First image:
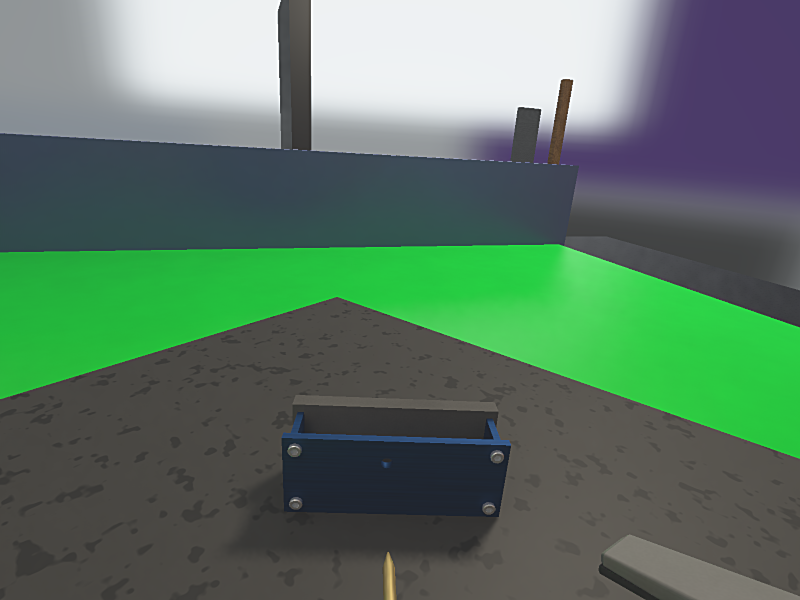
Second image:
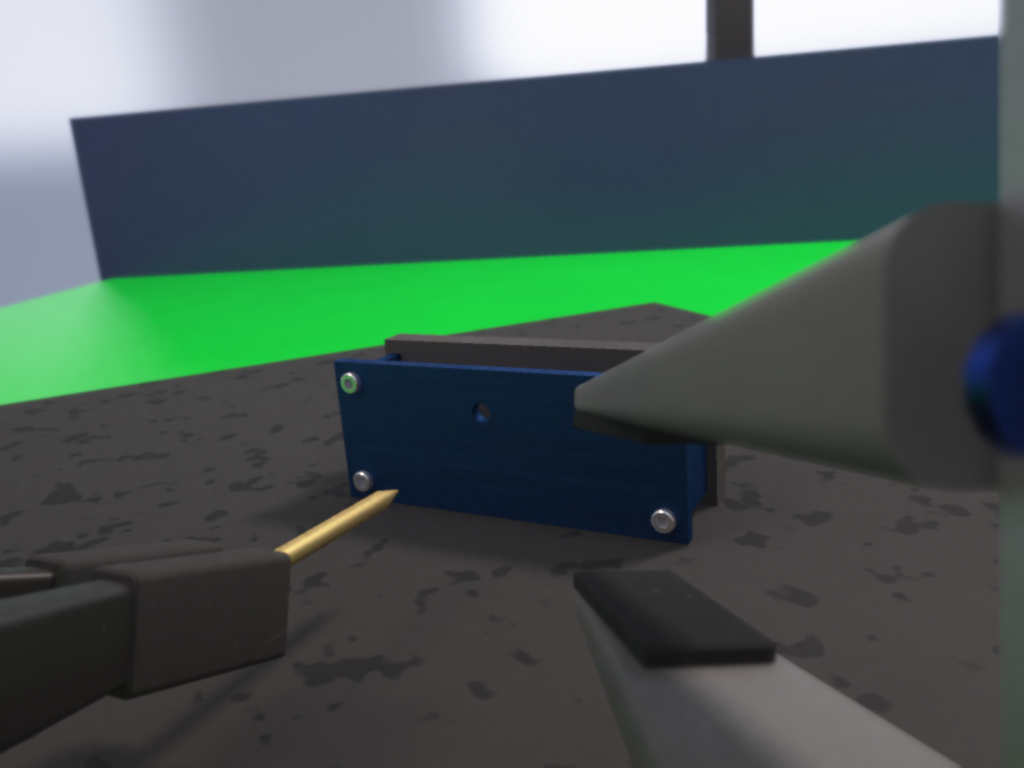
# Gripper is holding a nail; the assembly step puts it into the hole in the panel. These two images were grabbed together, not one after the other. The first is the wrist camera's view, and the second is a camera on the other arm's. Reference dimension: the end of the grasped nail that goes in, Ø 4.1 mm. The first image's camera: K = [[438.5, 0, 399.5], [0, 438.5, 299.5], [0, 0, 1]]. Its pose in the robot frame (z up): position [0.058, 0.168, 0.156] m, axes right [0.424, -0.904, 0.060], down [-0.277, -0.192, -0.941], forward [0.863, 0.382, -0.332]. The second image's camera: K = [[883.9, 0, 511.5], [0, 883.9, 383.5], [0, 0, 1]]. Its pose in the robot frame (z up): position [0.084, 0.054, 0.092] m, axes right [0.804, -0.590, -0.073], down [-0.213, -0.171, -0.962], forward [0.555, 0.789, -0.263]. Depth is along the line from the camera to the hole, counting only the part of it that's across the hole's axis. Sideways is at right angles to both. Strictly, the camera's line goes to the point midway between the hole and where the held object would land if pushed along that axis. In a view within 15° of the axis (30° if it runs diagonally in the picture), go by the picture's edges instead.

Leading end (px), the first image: (388,552)
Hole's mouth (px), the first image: (386,463)
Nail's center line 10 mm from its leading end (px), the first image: (389,578)
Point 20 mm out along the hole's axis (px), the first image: (386,499)
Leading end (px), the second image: (397,491)
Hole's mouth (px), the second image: (480,413)
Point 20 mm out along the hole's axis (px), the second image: (438,438)
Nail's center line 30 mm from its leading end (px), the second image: (307,544)
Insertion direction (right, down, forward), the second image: [0.45, -0.27, 0.85]
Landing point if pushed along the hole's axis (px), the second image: (484,433)
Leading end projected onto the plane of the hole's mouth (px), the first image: (387,473)
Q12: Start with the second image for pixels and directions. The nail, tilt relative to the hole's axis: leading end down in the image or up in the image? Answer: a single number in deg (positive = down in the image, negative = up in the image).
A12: 2
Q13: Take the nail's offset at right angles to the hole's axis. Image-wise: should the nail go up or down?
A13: Up
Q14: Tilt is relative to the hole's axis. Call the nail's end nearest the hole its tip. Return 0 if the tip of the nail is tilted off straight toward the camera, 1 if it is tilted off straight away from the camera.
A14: 1
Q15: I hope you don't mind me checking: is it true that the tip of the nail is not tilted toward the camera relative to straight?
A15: Yes
